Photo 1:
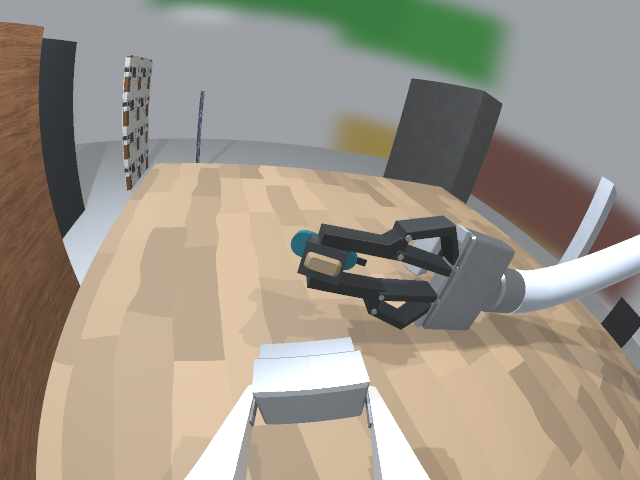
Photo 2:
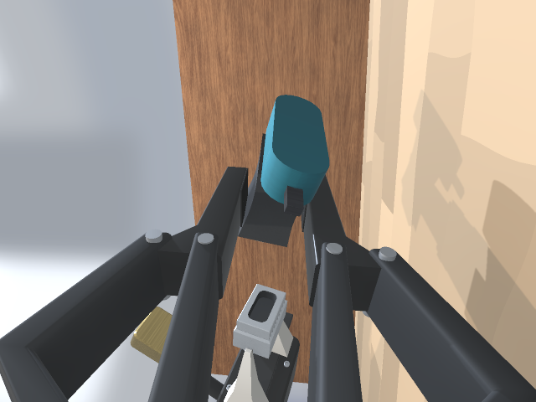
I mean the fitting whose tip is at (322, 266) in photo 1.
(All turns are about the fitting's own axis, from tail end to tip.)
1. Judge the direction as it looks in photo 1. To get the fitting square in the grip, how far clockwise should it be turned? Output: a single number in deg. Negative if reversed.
-1

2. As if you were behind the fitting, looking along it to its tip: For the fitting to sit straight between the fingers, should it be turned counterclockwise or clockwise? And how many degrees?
1° clockwise

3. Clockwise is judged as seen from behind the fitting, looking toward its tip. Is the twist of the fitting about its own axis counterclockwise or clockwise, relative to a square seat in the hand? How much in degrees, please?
1° counterclockwise

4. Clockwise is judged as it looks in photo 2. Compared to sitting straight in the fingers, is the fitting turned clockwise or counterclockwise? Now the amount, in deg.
1° counterclockwise
